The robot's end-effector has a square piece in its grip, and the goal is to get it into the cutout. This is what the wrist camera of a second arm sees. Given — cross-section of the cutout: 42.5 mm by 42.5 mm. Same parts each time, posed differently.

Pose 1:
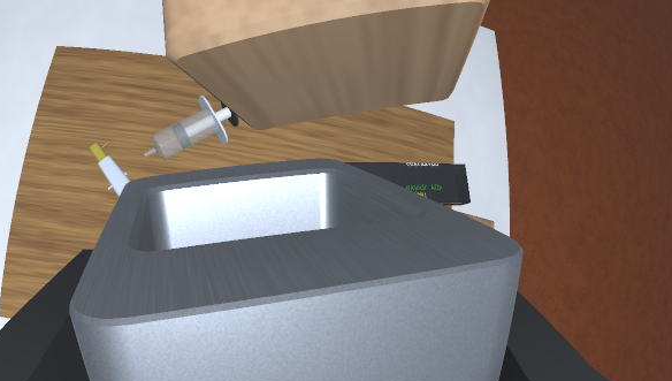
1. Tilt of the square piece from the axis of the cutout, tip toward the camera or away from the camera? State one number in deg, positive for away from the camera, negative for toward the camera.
-21
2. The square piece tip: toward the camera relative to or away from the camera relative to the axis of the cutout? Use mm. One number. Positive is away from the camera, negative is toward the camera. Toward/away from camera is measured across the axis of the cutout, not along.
-7.0
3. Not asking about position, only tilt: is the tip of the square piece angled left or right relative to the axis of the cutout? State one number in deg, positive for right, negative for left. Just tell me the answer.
6
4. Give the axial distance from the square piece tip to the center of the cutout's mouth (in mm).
20.1 mm

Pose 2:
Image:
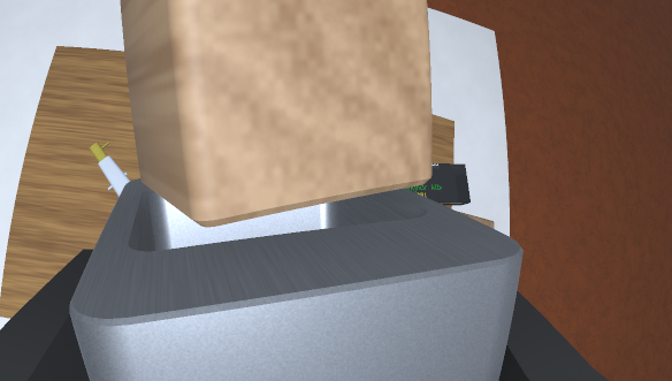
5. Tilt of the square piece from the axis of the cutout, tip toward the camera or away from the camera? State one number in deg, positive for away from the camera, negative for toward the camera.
0
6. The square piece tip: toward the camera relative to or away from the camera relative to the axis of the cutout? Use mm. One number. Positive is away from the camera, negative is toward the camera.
0.5
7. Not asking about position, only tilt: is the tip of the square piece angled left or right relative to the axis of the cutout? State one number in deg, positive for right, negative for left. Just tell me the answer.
1
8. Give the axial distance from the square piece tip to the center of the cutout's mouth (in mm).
2.5 mm

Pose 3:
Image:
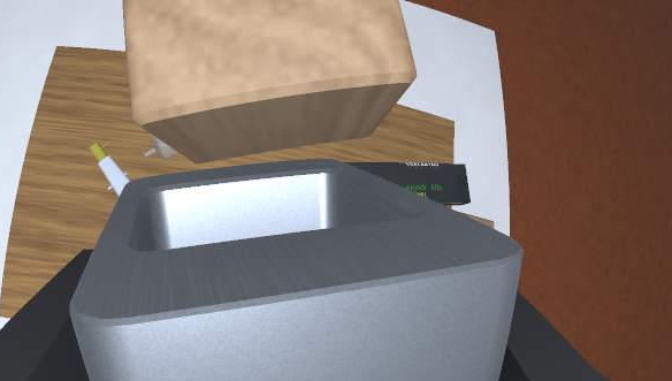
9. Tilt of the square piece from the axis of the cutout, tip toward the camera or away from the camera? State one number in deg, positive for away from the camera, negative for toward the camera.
-18
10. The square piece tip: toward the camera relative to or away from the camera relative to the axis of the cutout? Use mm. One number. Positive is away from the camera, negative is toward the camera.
1.4
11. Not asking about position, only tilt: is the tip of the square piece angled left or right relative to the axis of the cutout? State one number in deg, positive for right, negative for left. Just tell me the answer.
5
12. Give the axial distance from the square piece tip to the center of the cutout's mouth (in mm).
11.6 mm

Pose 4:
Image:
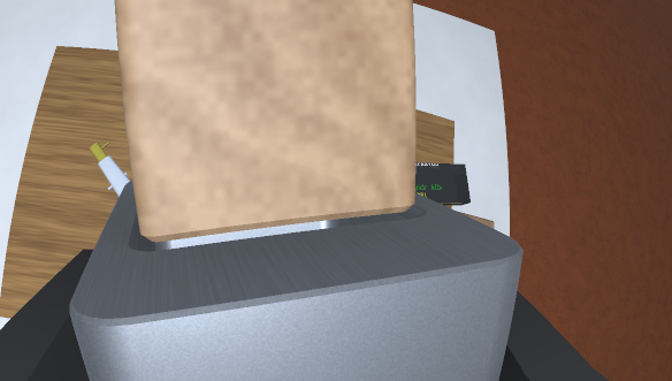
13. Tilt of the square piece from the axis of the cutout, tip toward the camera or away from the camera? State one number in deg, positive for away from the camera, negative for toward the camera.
0
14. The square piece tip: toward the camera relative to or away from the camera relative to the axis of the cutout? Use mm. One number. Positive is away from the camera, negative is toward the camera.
0.0
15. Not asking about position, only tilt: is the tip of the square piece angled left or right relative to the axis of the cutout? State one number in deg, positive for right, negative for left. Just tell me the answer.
0
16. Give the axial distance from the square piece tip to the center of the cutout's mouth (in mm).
0.2 mm

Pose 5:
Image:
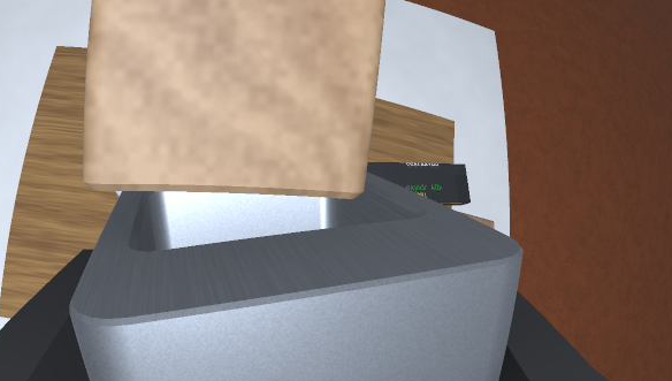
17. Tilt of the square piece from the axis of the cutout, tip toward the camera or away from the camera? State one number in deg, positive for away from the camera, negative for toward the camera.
-1
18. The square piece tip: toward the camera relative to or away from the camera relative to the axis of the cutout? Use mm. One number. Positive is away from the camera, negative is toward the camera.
1.4
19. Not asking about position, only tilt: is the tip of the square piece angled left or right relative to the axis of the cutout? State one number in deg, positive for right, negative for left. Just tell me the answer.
-9
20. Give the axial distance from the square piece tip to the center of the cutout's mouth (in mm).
4.9 mm

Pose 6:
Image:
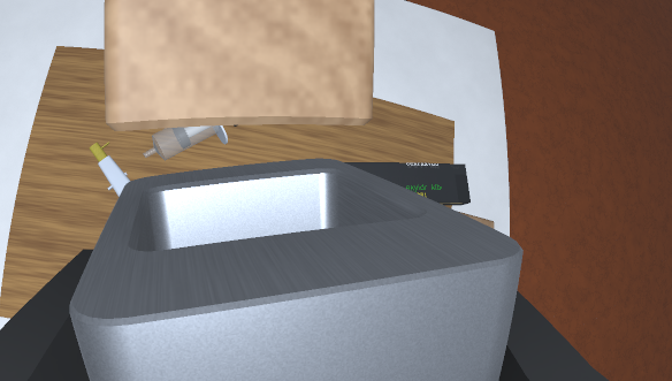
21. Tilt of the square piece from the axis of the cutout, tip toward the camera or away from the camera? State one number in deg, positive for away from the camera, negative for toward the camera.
-2
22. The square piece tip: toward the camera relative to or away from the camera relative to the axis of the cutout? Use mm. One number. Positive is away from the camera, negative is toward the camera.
4.6
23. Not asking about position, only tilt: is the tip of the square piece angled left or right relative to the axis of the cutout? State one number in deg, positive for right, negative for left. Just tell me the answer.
-4
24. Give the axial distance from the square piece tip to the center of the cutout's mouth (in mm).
13.8 mm

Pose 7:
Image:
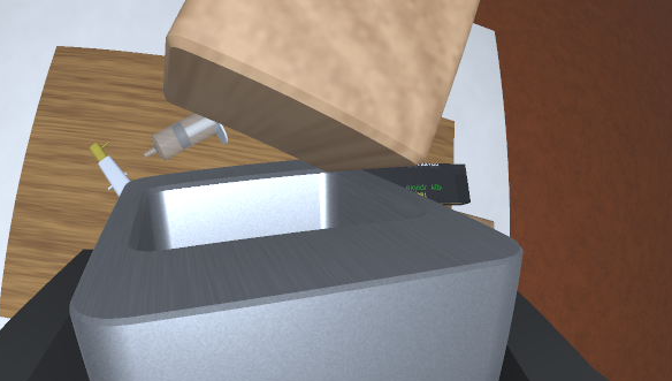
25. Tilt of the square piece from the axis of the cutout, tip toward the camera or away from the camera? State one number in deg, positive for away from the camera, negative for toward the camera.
-18
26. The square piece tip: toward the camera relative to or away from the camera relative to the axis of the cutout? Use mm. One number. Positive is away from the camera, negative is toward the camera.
0.2
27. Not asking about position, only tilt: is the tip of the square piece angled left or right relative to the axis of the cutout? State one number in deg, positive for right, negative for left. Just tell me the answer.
-26
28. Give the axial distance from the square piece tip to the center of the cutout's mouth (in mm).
12.8 mm

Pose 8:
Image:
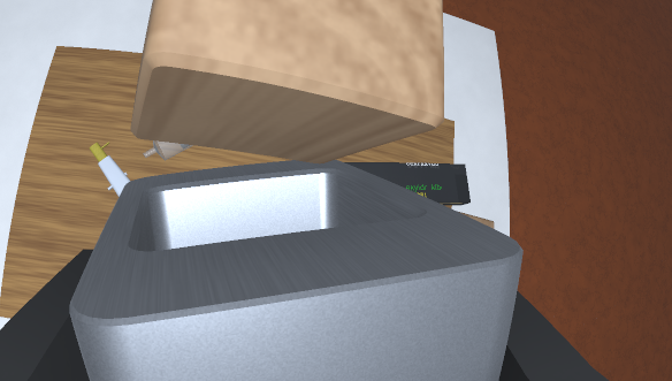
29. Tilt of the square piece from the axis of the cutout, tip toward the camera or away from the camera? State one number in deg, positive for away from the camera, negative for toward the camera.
-20
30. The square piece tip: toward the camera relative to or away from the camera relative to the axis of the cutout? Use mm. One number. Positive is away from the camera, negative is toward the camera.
-6.7
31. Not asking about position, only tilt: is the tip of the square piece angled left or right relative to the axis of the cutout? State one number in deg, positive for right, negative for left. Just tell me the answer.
-9
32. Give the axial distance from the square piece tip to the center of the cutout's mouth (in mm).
12.6 mm
